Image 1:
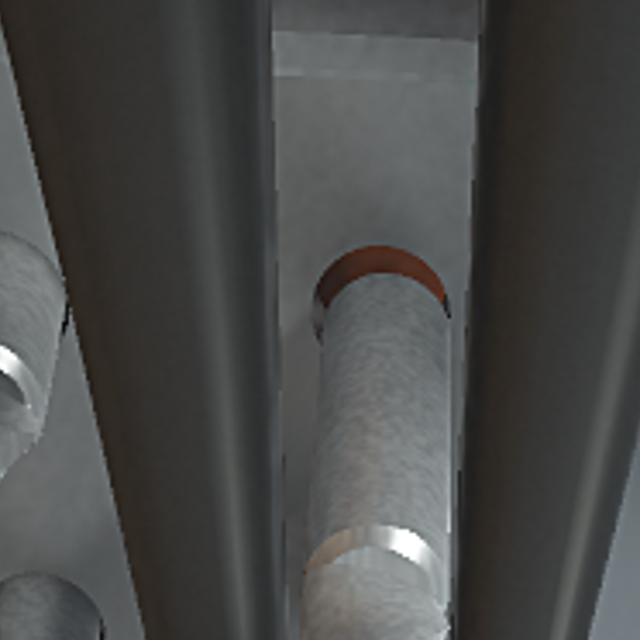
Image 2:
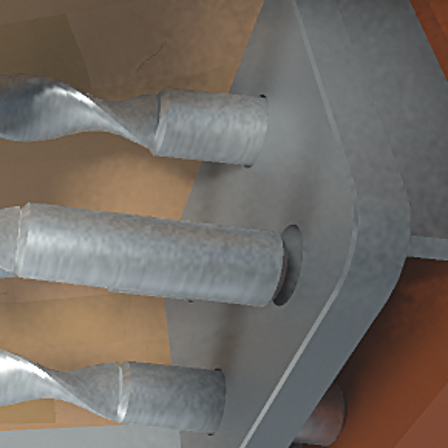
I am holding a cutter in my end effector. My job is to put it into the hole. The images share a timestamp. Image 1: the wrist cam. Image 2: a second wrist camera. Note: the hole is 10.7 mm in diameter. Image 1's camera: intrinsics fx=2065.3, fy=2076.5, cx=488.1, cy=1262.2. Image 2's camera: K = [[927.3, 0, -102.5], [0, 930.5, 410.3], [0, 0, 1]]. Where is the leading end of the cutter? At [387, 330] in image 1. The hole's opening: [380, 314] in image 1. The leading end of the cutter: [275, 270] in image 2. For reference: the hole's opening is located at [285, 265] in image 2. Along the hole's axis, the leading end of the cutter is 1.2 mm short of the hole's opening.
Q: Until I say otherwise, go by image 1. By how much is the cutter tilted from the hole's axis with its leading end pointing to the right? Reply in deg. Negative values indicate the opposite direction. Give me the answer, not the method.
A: 1.2
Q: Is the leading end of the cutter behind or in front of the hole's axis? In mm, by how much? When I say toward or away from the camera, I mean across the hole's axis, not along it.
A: Behind, 0.6 mm
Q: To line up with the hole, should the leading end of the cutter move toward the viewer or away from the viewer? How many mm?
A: Toward, 0.6 mm
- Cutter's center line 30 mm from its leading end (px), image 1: [377, 559]
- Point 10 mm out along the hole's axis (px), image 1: [380, 384]
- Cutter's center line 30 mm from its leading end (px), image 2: [49, 243]
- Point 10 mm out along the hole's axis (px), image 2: [209, 257]
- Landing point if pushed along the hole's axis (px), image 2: [284, 271]
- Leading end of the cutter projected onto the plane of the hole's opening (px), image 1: [387, 322]
